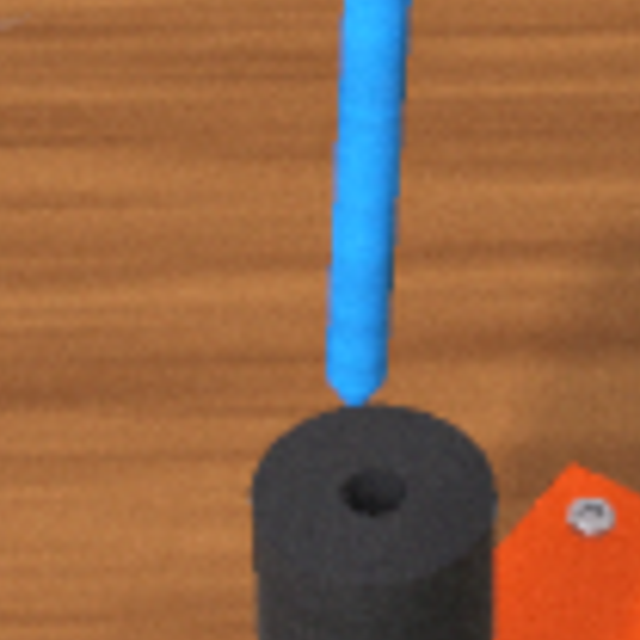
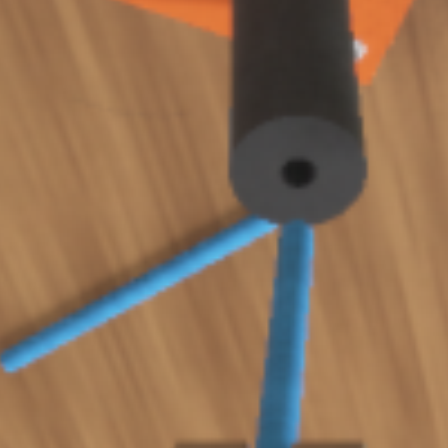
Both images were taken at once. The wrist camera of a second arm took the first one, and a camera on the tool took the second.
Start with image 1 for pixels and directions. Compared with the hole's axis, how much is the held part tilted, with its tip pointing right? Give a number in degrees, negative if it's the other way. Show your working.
Tip at (354, 401)
30 mm back along its center line: (375, 39)
If it were straight, that would be at (349, 60)
The difference has a component of 26.5 px right
At about 16.03 px/mm, that's 26.5 / 16.03 = 1.7 mm
Its back end leans asin(1.7 / 30) = 3° that way, so its tip points left
Answer: -3
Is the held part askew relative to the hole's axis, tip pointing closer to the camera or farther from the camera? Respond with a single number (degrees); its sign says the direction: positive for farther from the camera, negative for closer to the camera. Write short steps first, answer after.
If it were straight, the held part would be seen about 45° from end-on
It's seen about 49° from end-on
Its back end leans 49 - 45 = 4° farther from the camera, so its tip points closer to the camera
Answer: -4
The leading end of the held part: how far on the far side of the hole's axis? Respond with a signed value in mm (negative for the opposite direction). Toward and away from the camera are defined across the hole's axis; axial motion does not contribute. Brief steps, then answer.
Image 1: tip at (354, 401), hole at (373, 491)
Image 2: tip at (297, 223), hole at (298, 173)
Let g be the gap along the axis, d the offset away from image 1's camera, and s the offset to the right in image 1
s ≈ -1.2 mm
In image 1 it looks 6.2 mm out along the axis: 0.69 g + 0.73 d = 6.2
In image 2 it looks -0.3 mm across the axis (right is positive): -0.98 d - 0.17 s = -0.3
Solving: g = 8.4 mm, d = 0.5 mm
Answer: 0.5
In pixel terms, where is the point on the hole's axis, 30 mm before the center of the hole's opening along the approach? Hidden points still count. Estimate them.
(370, 168)
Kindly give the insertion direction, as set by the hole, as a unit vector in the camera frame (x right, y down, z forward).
[0.00, 0.73, 0.68]
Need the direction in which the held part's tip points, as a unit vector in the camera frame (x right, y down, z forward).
[-0.06, 0.78, 0.63]
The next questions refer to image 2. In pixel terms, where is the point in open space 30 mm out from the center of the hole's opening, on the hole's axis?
(305, 335)
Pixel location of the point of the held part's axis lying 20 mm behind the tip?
(287, 330)
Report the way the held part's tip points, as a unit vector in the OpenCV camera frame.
[0.00, -0.56, 0.83]
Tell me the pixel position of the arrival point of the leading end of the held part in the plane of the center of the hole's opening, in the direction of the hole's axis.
(296, 181)
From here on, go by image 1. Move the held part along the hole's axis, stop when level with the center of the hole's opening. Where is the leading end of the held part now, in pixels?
(356, 486)
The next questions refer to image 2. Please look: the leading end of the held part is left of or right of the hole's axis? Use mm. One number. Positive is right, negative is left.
-0.3
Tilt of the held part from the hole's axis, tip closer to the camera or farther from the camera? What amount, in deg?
2° farther
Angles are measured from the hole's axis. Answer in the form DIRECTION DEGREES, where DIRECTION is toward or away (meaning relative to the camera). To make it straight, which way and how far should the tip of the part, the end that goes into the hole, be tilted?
toward 2
